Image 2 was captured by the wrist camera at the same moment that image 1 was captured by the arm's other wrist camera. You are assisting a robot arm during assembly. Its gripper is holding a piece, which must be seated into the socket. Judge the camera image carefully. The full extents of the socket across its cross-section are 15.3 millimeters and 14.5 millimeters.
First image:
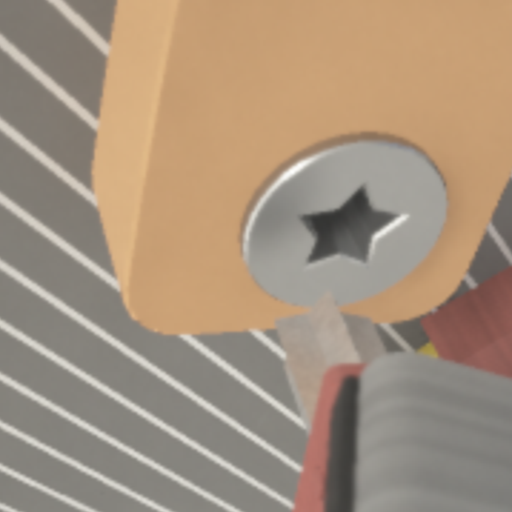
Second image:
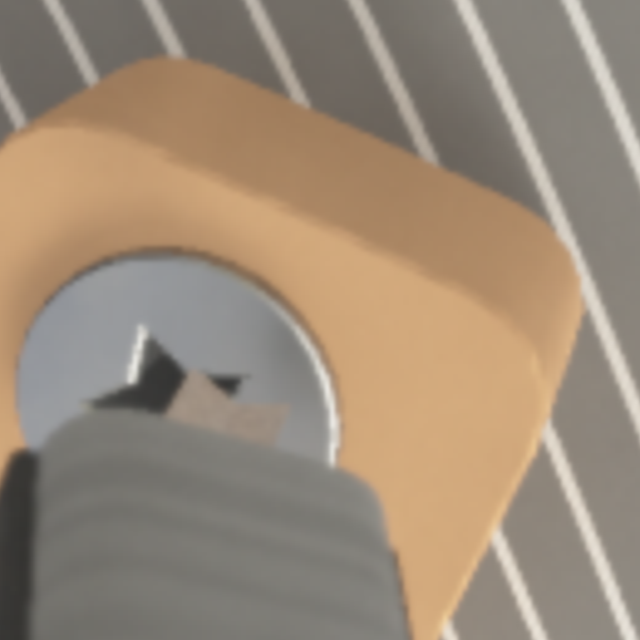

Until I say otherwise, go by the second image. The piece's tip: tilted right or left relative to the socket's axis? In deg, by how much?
left, 3°
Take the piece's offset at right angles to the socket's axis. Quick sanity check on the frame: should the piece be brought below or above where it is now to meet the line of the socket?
Below
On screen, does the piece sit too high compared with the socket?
Yes
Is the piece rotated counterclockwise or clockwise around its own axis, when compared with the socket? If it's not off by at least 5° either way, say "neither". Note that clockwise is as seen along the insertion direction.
neither
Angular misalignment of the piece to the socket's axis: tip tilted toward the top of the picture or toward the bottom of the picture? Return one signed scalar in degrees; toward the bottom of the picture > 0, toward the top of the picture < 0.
-6
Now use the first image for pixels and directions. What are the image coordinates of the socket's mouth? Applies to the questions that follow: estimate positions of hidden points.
(349, 231)
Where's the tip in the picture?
(319, 330)
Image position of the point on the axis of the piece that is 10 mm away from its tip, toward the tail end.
(339, 379)
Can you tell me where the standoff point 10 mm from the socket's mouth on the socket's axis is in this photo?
(373, 278)
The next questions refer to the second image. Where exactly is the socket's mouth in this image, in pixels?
(169, 417)
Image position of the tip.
(224, 441)
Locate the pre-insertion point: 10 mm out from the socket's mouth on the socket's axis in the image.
(131, 463)
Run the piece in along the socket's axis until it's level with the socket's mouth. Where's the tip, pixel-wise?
(266, 385)
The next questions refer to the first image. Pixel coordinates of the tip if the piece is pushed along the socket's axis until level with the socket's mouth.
(292, 269)
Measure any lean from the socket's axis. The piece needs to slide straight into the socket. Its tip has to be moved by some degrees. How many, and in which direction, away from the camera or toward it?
7 degrees, toward the camera.
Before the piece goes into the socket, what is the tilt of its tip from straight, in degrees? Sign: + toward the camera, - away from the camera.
-7°
